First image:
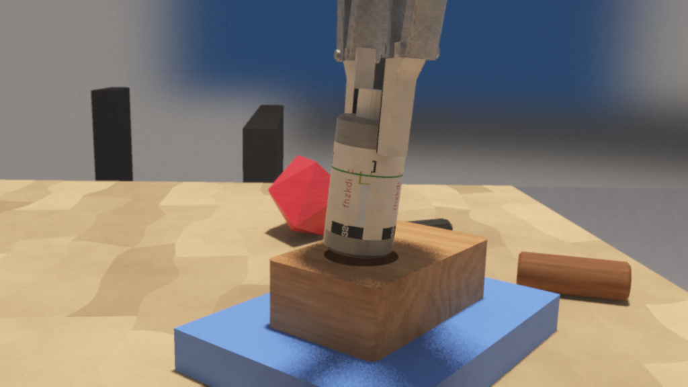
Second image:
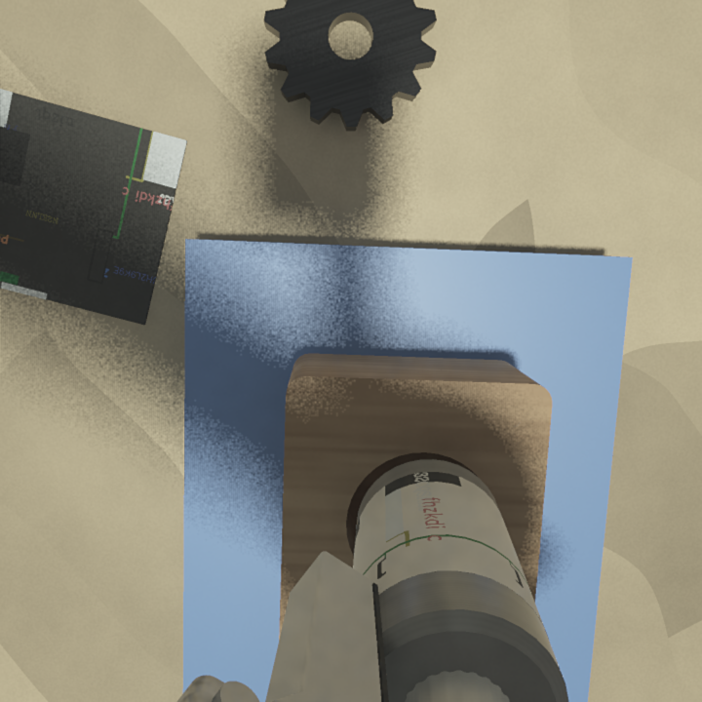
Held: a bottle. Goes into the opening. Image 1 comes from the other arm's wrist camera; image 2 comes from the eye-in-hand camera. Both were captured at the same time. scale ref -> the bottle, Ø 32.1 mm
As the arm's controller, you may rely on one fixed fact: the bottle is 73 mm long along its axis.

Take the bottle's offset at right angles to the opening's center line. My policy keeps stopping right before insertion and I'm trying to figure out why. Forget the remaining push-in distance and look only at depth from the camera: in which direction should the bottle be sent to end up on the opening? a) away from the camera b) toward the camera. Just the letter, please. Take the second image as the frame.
a

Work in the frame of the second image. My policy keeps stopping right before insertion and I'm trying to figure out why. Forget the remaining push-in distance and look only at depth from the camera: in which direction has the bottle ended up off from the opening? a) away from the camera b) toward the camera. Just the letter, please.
b

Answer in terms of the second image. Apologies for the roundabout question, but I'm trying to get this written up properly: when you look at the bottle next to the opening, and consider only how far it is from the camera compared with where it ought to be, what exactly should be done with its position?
Move it farther from the camera

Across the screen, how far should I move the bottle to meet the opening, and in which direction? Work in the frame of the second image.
1.6 mm to the left

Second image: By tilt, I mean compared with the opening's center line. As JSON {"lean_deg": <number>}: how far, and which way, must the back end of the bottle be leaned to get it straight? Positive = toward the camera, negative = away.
{"lean_deg": 2}

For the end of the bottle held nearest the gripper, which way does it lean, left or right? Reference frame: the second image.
left
